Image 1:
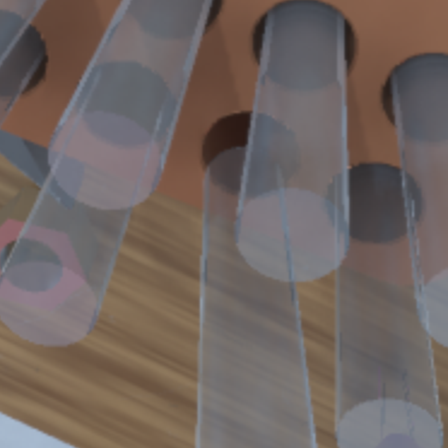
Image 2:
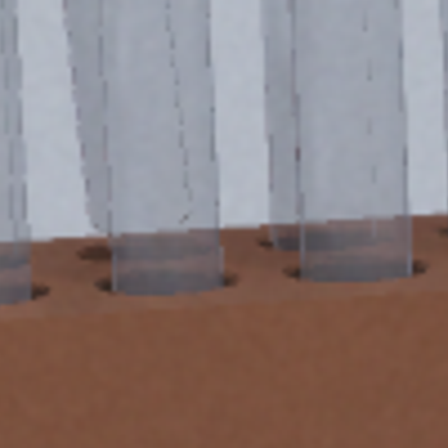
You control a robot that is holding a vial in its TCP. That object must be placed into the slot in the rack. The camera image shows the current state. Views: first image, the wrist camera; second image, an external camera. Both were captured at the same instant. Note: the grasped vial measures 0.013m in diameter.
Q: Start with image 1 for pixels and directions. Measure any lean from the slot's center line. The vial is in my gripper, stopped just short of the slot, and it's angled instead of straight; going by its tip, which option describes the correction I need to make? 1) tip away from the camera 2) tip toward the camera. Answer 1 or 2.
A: 2

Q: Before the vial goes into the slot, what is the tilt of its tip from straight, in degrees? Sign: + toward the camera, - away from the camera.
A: -6°

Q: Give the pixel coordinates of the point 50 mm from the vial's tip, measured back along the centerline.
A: (254, 415)

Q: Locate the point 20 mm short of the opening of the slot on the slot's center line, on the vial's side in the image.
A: (238, 234)

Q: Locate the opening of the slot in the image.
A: (250, 155)

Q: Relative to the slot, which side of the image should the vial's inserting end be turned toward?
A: Right

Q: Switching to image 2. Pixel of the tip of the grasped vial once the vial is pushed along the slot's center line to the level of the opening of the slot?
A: (142, 247)

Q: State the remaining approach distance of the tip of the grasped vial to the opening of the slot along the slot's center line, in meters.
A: 0.0033 m

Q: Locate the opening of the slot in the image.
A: (144, 250)

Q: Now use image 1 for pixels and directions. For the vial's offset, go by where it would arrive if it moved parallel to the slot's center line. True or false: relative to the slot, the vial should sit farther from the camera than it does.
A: False

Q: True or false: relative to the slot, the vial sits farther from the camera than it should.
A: True

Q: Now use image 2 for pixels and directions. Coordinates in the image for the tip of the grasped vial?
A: (141, 221)

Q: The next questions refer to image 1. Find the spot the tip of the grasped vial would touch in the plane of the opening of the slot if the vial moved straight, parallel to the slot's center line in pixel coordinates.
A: (244, 167)

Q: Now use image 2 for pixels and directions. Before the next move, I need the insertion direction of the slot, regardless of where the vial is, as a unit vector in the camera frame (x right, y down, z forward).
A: [0.06, 0.99, 0.10]

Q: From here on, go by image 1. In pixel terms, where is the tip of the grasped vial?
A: (243, 178)
